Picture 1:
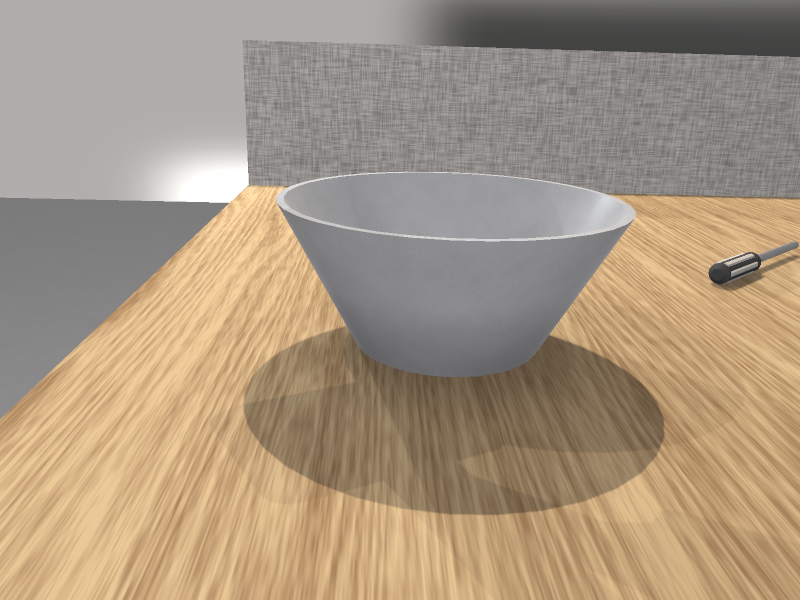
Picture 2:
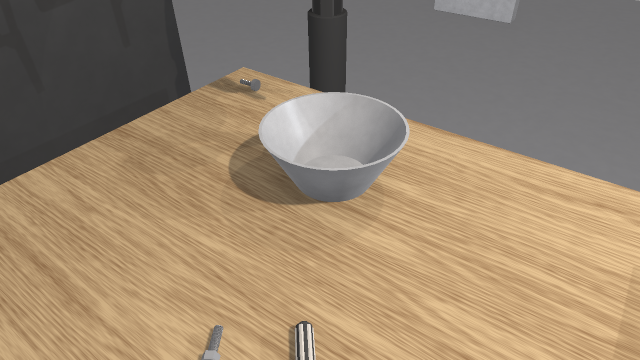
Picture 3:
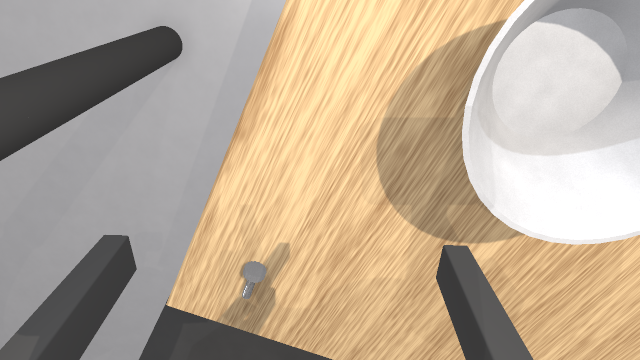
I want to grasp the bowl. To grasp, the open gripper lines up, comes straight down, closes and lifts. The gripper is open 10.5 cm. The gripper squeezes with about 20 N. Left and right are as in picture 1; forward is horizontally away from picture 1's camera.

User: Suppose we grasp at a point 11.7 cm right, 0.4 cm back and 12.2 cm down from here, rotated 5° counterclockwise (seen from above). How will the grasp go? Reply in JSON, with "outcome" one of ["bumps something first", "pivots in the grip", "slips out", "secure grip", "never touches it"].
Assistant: {"outcome": "bumps something first"}
